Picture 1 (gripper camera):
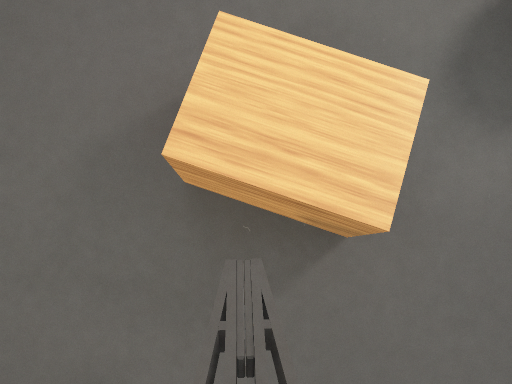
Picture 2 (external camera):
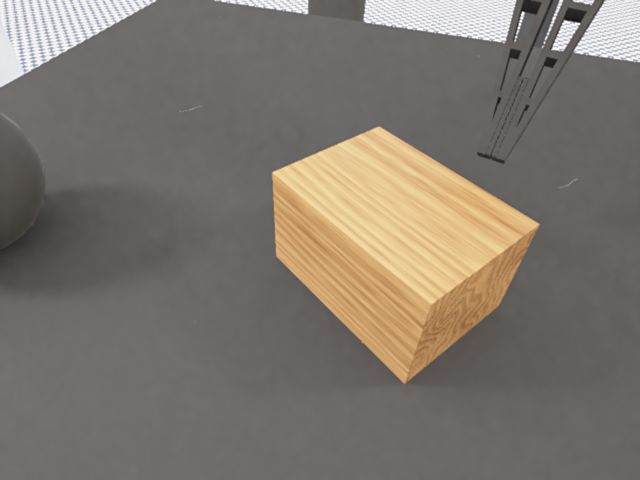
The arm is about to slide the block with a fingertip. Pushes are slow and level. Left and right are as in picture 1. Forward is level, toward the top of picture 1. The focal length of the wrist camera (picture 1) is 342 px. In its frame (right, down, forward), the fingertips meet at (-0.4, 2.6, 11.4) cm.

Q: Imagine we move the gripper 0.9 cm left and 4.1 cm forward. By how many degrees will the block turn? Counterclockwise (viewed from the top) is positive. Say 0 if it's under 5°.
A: -17

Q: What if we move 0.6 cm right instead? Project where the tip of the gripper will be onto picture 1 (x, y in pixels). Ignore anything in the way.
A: (262, 269)

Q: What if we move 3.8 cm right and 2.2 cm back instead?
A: (359, 336)

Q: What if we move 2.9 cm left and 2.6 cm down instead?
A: (171, 266)

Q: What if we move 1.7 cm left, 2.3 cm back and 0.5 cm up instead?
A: (186, 345)

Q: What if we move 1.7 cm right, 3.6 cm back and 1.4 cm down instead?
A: (291, 370)

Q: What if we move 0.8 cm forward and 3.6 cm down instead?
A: (243, 247)

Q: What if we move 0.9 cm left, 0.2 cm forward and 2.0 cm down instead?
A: (221, 260)
